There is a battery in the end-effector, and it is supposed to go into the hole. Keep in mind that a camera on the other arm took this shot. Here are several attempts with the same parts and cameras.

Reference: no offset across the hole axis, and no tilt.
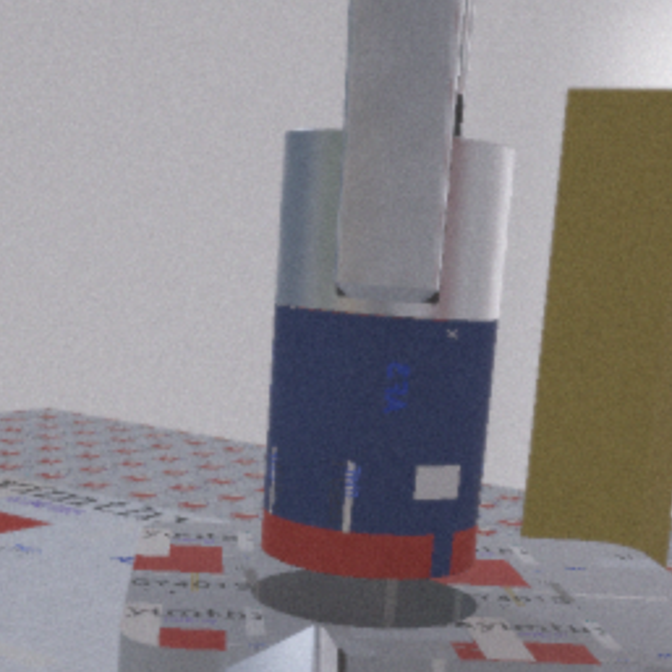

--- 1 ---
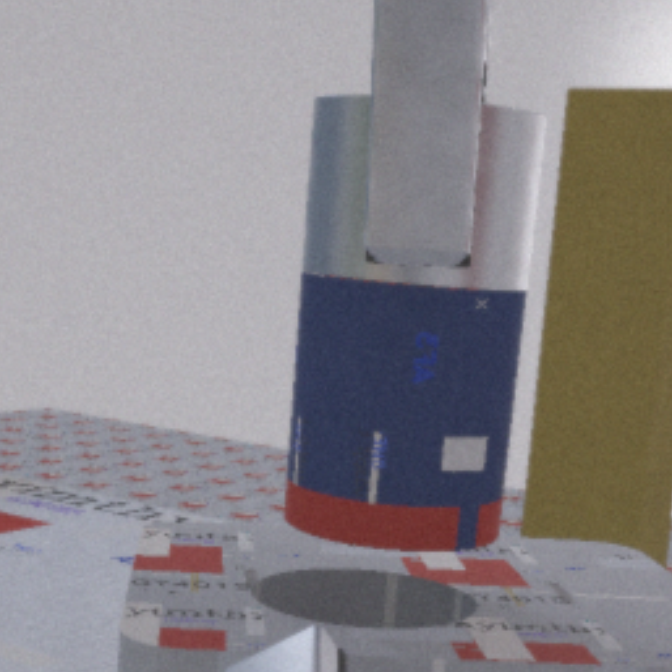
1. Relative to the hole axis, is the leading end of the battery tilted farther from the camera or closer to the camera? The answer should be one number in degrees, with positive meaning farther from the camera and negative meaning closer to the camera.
0.8
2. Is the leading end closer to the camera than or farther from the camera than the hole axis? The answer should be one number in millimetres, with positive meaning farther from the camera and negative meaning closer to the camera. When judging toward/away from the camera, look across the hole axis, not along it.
-0.2
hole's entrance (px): (364, 596)

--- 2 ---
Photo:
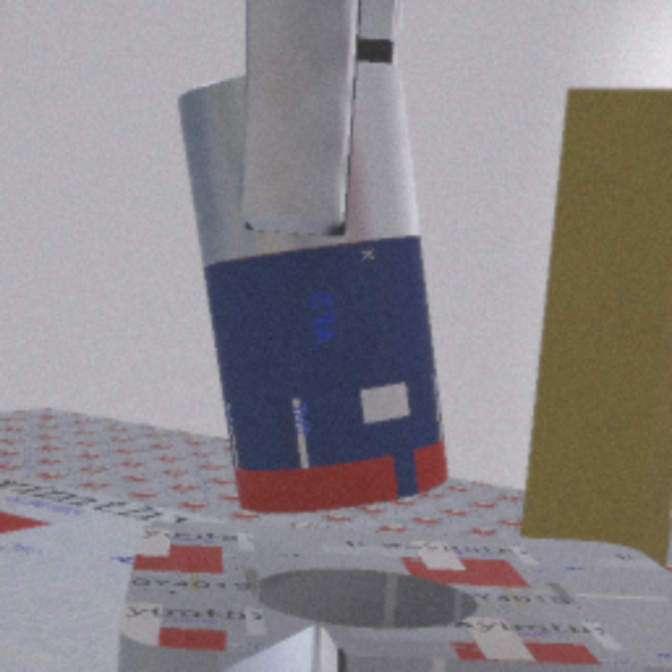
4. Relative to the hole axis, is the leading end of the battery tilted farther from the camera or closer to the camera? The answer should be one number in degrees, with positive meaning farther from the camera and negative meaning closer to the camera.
-1.3
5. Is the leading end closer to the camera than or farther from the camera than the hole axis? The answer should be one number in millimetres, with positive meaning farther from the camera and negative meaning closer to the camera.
5.1
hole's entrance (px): (364, 596)

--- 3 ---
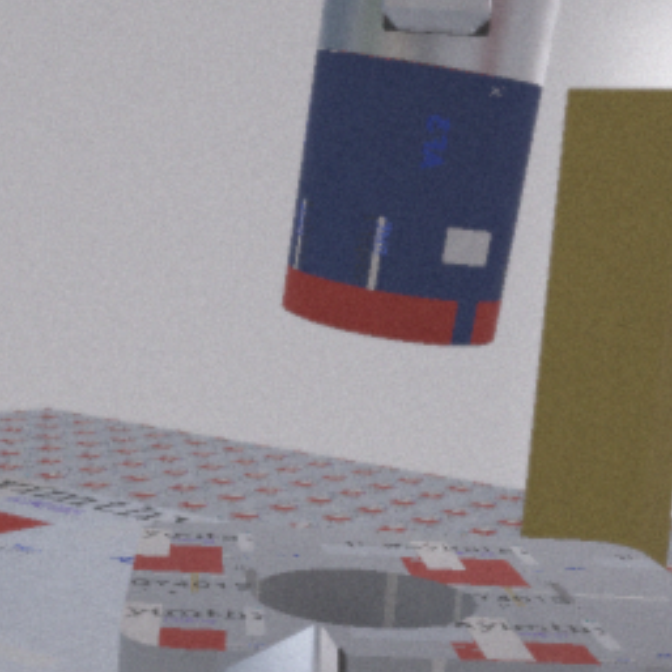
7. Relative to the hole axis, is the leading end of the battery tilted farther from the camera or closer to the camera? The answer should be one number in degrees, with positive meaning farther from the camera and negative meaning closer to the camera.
5.5
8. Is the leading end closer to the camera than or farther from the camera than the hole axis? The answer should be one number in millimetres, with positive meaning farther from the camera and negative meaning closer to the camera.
7.4
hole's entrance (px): (364, 596)
